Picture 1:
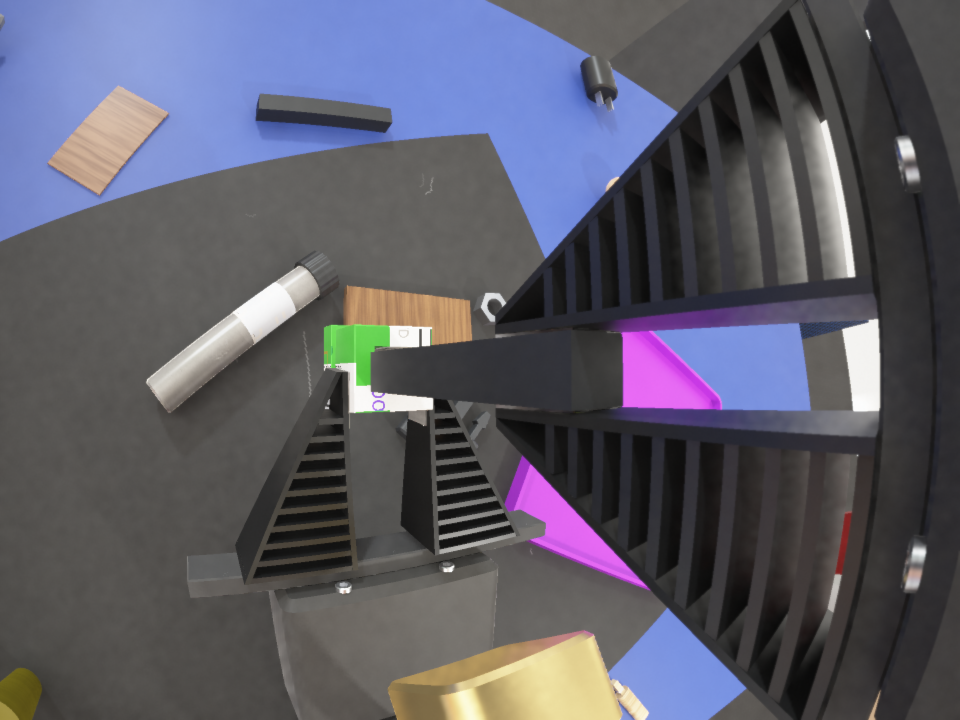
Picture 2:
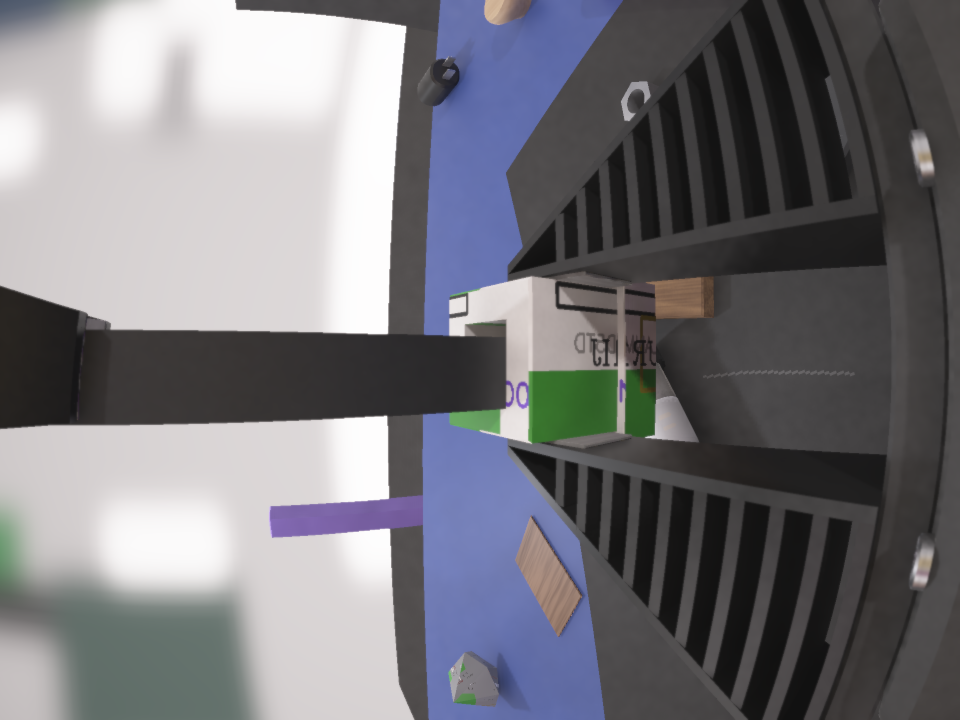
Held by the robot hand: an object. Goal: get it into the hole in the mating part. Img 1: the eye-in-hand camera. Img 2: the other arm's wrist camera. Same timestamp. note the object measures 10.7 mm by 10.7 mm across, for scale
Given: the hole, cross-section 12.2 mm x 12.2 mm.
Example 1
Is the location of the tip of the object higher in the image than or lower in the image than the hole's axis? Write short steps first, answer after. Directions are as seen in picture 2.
Tip at [486, 372], hole at [484, 360]
Gap along the axis ≈ 0.1 mm
Pushed straight in, it lands at [487, 372]
Its miss has a component of 12.5 px toward the bottom of the picture
Scale that way ≈ 6.3 px/mm
Offset = 12.5 / 6.3 = 2.0 mm
=> lower
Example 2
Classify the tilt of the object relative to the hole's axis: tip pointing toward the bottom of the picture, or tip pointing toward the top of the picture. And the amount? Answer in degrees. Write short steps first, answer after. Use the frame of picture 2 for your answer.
Tip at [486, 372]
50 mm back along its center line: [143, 376]
If it were straight, that would be at [143, 376]
The difference has a component of 0.0 px toward the top of the picture
At about 8.19 px/mm, that's 0.0 / 8.19 = 0.0 mm
Its tail end leans asin(0.0 / 50) = 0° that way
=> 0°
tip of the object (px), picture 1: [388, 371]
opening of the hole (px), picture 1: [395, 368]
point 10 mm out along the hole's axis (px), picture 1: [410, 368]
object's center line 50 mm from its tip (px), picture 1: [492, 371]
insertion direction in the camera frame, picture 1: [-0.54, 0.02, 0.84]
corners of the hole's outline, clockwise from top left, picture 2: [464, 324], [506, 319], [506, 400], [464, 395]
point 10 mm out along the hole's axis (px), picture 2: [427, 360]
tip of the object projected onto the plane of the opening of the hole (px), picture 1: [388, 371]
